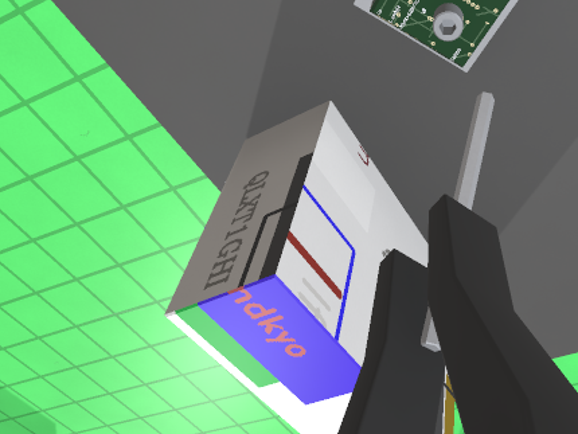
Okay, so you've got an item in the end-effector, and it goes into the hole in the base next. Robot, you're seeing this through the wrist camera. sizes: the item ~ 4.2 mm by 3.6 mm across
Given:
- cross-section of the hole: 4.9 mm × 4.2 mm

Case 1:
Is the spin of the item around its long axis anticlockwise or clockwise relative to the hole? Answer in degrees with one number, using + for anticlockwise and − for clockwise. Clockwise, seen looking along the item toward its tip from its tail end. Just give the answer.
-6
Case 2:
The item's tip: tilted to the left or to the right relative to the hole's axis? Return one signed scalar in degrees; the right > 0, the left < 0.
9
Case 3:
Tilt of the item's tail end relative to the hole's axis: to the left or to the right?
left
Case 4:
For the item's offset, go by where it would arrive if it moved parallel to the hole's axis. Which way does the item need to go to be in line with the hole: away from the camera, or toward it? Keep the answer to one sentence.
It needs to go toward the camera.
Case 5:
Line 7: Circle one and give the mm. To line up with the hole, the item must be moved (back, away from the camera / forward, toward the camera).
Forward, toward the camera, 1.1 mm
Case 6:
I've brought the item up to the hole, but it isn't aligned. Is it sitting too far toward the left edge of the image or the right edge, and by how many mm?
The right edge, 10.0 mm
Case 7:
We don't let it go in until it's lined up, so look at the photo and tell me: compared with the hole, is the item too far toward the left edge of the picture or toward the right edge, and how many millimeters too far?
Toward the right edge, 10.0 mm
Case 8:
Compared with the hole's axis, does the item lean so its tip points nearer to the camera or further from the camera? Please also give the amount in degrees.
16° nearer
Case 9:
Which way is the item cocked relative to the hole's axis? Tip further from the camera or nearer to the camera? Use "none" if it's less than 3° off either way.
nearer
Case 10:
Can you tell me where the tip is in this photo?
(486, 97)
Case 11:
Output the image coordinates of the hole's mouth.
(447, 27)
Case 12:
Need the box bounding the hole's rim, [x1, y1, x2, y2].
[439, 19, 456, 34]
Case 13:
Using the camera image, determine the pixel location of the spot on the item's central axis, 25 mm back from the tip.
(467, 182)
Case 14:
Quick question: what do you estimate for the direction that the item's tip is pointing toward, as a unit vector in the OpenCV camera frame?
[0.20, -0.85, 0.48]
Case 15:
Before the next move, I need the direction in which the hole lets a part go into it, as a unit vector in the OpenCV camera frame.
[0.05, -0.70, 0.72]
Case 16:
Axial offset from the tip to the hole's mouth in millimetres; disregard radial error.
35.6 mm
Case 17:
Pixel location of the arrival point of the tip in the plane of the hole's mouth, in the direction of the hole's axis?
(484, 31)
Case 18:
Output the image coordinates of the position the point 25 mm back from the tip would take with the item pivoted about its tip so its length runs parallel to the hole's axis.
(487, 159)
